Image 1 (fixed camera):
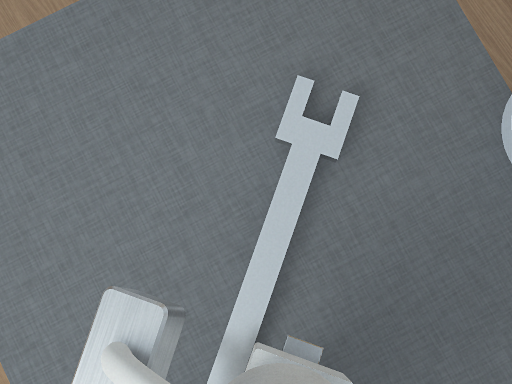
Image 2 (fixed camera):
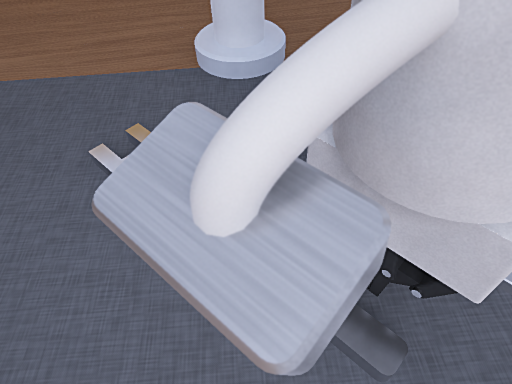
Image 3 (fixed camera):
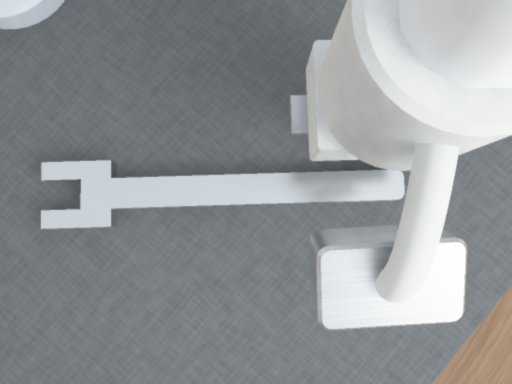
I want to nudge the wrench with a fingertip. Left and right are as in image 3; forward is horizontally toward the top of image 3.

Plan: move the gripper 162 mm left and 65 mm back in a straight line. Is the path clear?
No.
